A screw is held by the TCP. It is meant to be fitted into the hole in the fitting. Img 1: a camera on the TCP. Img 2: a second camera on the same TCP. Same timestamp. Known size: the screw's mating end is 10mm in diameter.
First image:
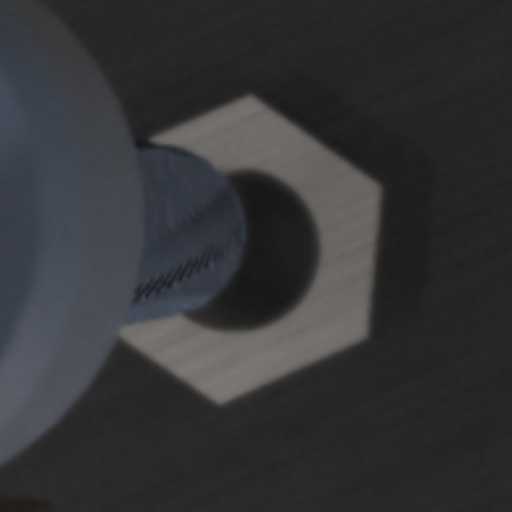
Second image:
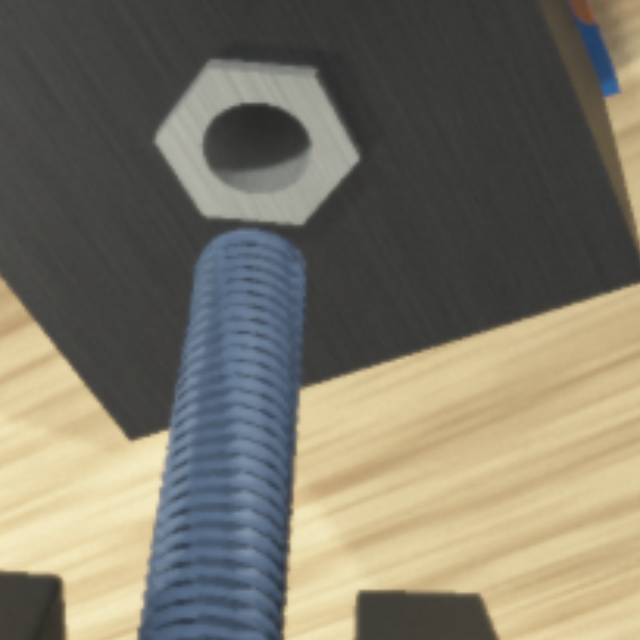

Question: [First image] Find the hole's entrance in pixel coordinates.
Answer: (234, 249)
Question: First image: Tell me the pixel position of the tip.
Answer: (158, 231)
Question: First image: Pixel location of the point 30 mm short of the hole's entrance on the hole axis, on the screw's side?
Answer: (123, 254)
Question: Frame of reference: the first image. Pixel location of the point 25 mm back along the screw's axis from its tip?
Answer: (28, 226)
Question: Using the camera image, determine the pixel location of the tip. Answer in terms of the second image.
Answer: (252, 270)
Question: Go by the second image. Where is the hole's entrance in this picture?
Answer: (257, 149)
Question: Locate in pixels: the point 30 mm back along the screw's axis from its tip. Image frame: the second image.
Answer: (221, 537)
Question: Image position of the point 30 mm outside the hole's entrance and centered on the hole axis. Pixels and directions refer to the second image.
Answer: (228, 352)
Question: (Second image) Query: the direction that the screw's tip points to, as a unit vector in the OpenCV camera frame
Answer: [0.05, -0.68, 0.73]
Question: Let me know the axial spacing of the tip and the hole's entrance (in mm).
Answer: 20 mm
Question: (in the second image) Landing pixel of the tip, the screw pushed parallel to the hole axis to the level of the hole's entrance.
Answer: (268, 145)
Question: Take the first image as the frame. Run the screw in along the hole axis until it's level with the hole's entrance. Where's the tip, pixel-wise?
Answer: (226, 232)
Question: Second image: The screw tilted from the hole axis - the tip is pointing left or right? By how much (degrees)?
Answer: 0°
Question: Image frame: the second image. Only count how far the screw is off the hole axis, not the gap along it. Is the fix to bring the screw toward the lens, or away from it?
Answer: Away from the lens, 1 mm.
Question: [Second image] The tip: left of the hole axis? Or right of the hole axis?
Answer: right
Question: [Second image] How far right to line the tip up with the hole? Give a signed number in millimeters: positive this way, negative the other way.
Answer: -1
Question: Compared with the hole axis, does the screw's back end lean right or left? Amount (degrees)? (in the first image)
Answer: 0°
